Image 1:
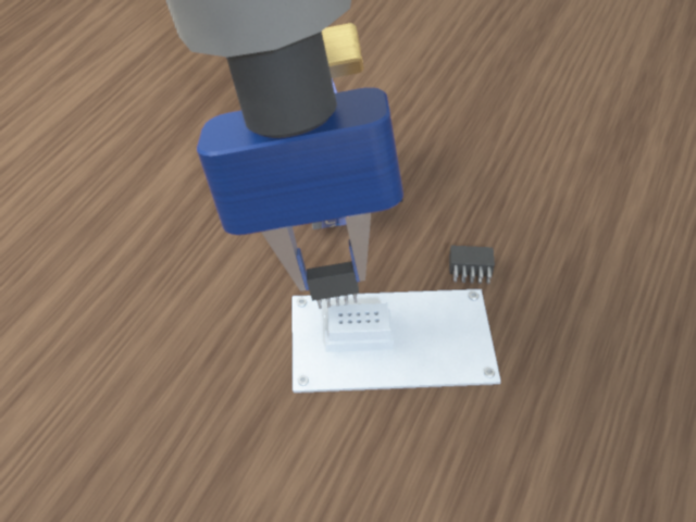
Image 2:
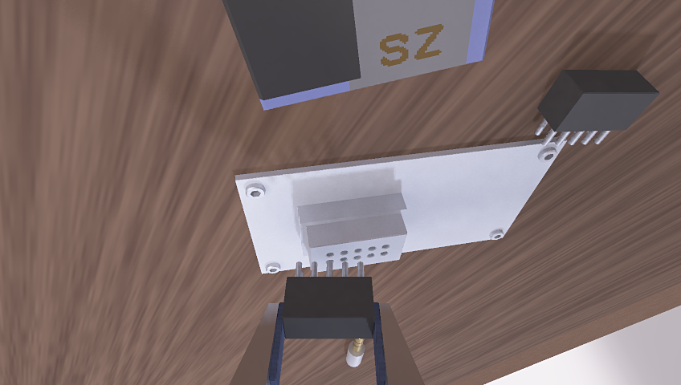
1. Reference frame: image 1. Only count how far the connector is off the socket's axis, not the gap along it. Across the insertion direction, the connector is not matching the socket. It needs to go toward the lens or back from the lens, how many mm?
Toward the lens, 5.2 mm.
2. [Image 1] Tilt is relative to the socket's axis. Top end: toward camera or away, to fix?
toward
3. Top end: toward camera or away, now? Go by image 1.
away
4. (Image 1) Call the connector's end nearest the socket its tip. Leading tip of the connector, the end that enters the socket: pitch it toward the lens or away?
Away
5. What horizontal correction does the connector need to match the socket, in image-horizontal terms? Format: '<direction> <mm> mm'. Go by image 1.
right 11.7 mm
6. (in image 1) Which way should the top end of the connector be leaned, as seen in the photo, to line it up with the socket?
Right
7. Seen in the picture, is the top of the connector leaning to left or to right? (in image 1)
left
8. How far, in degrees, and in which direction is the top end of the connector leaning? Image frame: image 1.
11° to the left
